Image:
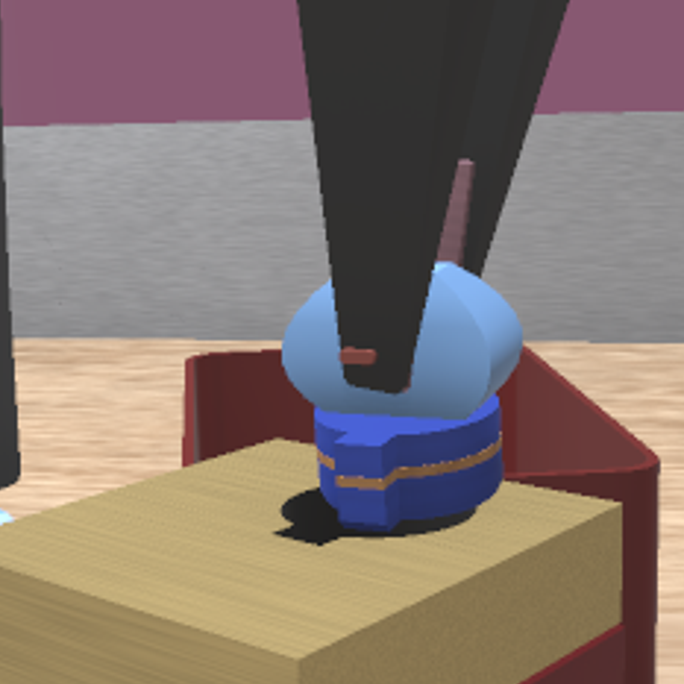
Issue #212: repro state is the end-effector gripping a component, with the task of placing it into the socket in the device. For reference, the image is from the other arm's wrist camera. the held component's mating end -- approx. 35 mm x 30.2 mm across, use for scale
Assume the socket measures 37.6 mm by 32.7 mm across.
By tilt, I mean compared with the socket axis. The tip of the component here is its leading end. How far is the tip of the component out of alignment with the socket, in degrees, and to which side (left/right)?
3 degrees, right
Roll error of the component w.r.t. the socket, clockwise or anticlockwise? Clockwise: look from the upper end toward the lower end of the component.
anticlockwise
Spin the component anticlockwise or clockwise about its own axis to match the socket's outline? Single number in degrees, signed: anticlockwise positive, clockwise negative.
-15
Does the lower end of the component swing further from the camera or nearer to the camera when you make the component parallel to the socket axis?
nearer
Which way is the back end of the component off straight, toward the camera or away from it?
Toward the camera, by 4°.
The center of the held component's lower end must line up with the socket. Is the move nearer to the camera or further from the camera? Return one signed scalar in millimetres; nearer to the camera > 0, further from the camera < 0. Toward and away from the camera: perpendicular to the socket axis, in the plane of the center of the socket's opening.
-1.0
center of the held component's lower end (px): (411, 488)
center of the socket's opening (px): (378, 507)
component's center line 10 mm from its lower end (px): (407, 430)
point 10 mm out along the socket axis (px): (377, 449)
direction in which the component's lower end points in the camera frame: [0.08, 0.96, 0.27]
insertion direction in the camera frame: [0.03, 0.98, 0.20]
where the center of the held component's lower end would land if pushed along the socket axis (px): (412, 508)
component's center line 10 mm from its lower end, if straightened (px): (410, 429)
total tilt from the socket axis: 5 deg
